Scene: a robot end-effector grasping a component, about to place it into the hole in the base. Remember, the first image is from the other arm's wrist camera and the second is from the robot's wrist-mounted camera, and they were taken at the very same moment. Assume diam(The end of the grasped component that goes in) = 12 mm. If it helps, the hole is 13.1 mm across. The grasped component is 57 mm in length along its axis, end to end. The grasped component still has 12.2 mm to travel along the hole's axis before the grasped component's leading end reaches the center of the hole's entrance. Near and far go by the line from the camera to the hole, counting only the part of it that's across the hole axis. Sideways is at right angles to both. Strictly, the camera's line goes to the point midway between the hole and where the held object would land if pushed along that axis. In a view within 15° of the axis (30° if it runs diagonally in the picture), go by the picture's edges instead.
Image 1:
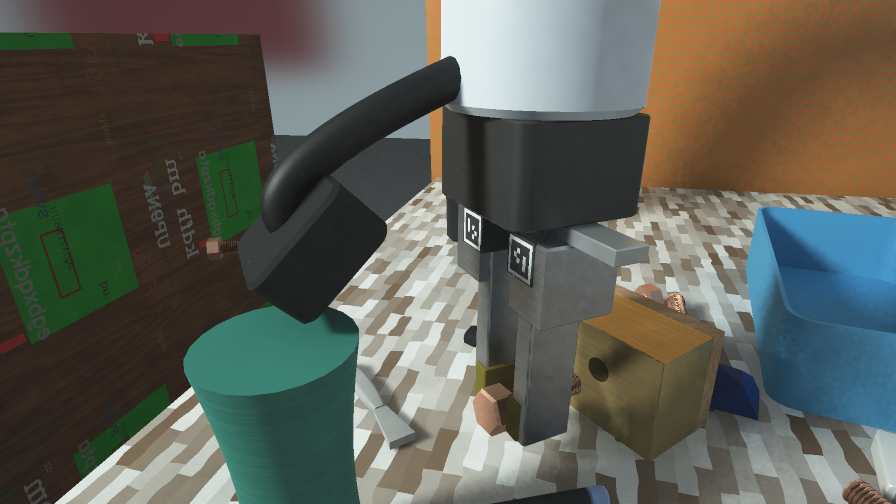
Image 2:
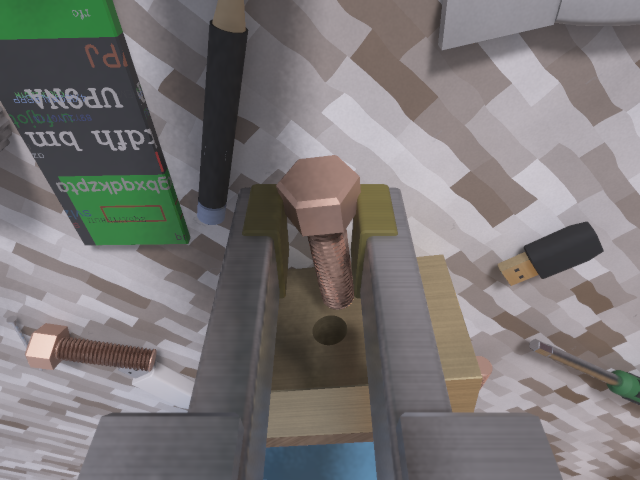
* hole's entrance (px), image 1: x=598, y=369
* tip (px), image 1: x=573, y=382
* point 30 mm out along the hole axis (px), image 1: x=555, y=390
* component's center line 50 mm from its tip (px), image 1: x=496, y=409
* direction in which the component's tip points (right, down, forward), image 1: [0.84, -0.11, 0.54]
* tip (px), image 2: x=338, y=296
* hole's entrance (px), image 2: x=329, y=329
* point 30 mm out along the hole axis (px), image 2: x=317, y=276
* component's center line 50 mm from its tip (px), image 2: x=320, y=195
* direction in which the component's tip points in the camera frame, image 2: [0.13, 0.64, 0.76]
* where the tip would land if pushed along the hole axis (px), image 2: x=341, y=316
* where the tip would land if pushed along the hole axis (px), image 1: x=590, y=374
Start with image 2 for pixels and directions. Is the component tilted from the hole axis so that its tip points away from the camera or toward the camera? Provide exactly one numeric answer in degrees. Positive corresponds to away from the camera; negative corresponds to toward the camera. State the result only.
7
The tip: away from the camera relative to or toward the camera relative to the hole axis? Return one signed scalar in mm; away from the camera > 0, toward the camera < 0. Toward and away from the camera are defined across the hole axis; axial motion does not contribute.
4.9
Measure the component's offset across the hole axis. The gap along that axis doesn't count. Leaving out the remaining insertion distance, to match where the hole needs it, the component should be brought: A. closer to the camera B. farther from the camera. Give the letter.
A
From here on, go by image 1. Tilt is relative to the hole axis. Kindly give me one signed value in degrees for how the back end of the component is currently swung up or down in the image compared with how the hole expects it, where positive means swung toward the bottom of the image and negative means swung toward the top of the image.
-5°
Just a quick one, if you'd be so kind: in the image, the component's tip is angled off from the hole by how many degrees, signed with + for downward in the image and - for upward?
+5°
